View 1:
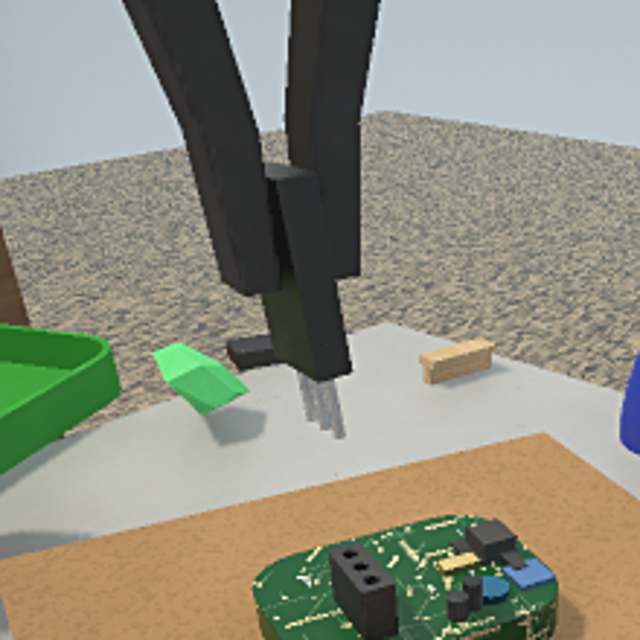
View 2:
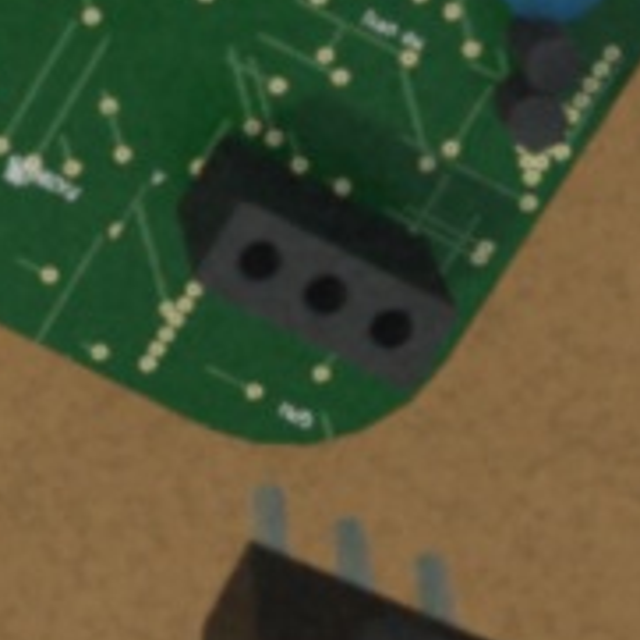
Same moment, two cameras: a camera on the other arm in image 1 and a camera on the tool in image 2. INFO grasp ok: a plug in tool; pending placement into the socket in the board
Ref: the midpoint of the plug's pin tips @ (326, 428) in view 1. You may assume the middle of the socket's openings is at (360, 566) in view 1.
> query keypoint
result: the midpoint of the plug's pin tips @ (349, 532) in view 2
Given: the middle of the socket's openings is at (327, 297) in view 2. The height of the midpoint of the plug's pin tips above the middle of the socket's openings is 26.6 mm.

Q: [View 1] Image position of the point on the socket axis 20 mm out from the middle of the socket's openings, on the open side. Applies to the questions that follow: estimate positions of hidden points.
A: (350, 465)
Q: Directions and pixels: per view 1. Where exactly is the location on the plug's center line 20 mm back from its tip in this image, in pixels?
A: (299, 302)
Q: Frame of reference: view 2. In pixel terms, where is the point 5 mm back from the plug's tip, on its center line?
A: (356, 582)
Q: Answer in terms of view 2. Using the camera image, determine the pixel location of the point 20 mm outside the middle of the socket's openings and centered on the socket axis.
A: (380, 447)
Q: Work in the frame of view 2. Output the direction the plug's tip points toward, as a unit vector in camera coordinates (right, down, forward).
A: [0.09, -0.30, 0.95]
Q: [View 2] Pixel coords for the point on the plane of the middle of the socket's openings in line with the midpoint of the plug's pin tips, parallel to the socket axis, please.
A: (282, 322)
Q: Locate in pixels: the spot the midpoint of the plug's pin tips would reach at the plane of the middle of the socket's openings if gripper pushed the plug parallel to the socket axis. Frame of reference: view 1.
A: (342, 565)
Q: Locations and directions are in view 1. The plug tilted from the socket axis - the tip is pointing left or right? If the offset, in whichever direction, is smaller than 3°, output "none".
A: Right
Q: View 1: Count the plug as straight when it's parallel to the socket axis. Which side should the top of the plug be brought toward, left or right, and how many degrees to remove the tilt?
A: Right, 5°
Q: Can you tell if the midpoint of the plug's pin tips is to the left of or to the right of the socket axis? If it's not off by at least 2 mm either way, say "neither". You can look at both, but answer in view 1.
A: Left
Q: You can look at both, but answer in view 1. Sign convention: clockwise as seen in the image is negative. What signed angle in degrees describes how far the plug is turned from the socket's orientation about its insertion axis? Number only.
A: 5
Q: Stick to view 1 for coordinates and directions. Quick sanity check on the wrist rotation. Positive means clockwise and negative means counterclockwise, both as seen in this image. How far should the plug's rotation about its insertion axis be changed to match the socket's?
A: 5°
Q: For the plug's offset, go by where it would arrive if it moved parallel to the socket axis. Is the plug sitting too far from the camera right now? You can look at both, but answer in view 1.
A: Yes
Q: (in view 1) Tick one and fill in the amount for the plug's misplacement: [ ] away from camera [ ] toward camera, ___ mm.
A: Away from camera, 0.6 mm
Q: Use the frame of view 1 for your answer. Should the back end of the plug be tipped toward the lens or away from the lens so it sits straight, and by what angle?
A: Toward the lens, 2°
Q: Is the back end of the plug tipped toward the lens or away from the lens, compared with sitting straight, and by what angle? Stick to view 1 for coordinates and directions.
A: Away from the lens, 2°
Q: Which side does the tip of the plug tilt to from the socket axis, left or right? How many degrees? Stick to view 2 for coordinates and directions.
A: 5° right
